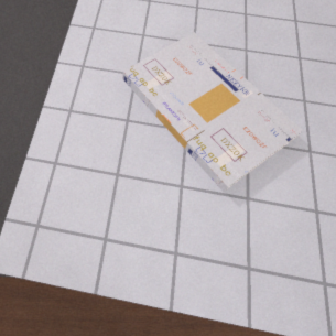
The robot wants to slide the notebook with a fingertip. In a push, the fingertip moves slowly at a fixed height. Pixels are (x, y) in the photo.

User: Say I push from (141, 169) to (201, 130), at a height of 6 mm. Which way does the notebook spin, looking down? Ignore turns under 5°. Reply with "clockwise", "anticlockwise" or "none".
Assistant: anticlockwise
